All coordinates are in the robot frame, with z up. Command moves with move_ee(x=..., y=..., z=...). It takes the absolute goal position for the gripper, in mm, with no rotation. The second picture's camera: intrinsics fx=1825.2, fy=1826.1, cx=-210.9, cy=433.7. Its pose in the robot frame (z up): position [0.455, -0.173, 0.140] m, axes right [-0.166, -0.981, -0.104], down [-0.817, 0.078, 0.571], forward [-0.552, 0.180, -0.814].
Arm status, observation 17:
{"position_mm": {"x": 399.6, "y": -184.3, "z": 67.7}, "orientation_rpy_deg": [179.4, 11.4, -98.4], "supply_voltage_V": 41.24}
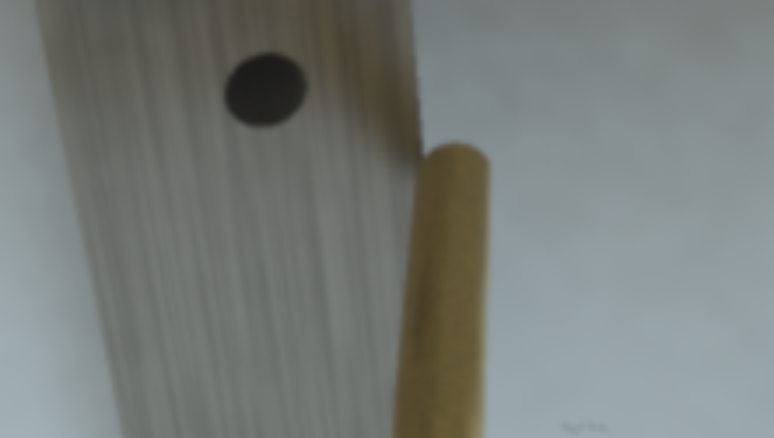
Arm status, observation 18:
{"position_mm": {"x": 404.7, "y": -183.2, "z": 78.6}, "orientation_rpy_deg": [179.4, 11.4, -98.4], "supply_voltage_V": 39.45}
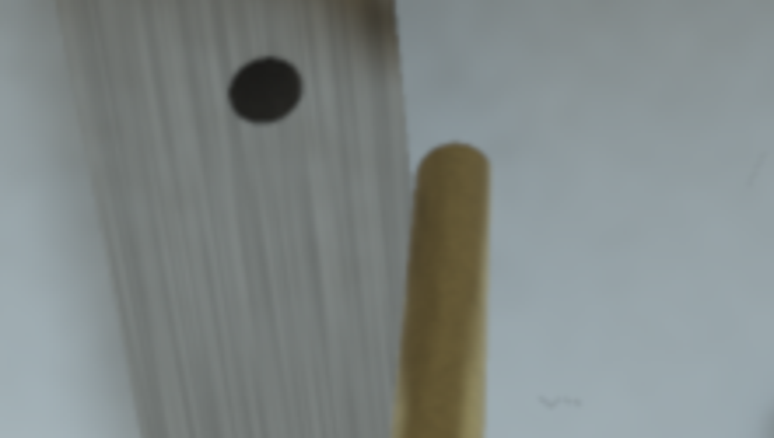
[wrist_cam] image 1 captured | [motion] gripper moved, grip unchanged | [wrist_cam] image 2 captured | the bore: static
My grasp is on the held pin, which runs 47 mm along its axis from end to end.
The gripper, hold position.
move_ee(x=404.7, y=-183.2, z=78.6)

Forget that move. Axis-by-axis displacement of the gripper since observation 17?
{"x": 5.1, "y": 1.1, "z": 10.9}
